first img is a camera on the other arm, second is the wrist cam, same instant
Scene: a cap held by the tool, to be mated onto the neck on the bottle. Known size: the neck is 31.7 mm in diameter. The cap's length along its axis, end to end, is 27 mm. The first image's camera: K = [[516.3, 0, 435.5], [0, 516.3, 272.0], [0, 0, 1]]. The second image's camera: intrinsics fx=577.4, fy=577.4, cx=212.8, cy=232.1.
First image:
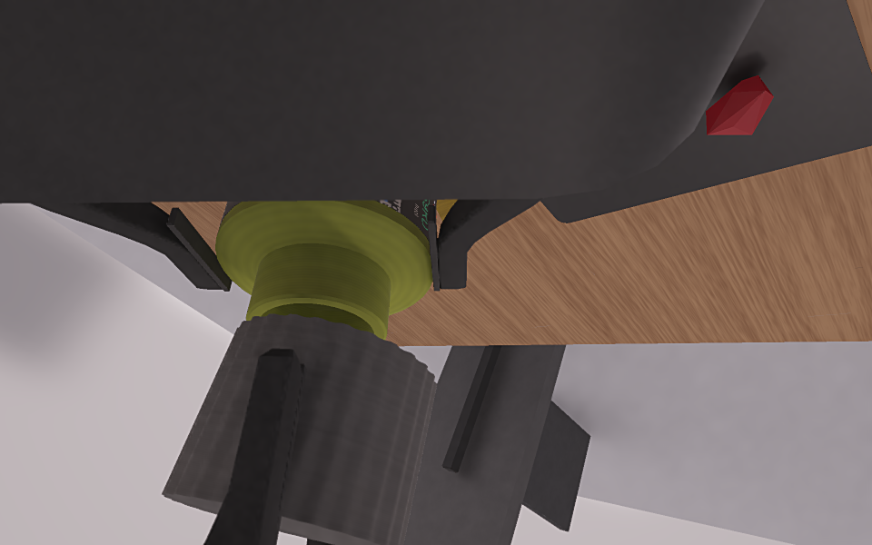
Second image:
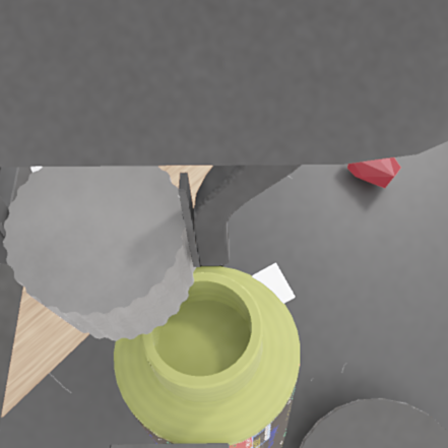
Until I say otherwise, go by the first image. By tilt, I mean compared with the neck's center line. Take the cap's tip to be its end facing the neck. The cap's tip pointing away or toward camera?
toward

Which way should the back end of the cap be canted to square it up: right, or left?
It should be canted right.

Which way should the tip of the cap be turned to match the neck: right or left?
Left

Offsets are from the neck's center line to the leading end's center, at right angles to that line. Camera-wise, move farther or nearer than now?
Farther

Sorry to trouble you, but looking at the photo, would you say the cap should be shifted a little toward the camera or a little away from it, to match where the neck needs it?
away

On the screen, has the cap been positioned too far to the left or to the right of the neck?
It has been positioned too far to the right.
